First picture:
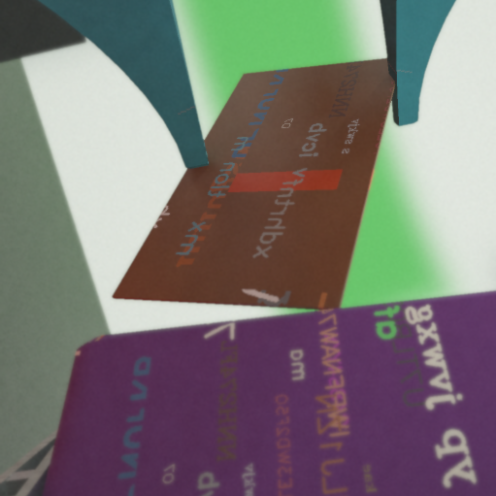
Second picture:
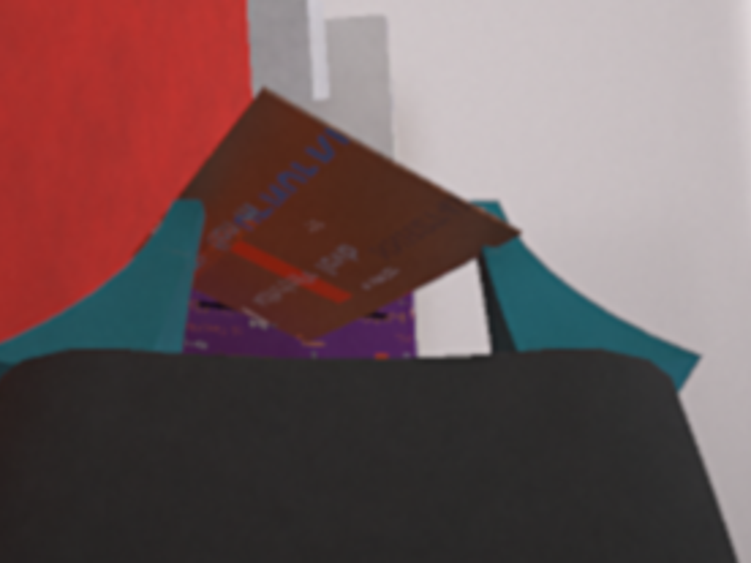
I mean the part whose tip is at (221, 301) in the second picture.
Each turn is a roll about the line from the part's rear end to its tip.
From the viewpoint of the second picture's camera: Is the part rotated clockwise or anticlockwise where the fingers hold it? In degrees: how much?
clockwise, 15.6 degrees
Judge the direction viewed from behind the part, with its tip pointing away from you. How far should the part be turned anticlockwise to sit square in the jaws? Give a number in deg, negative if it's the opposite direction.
15.6
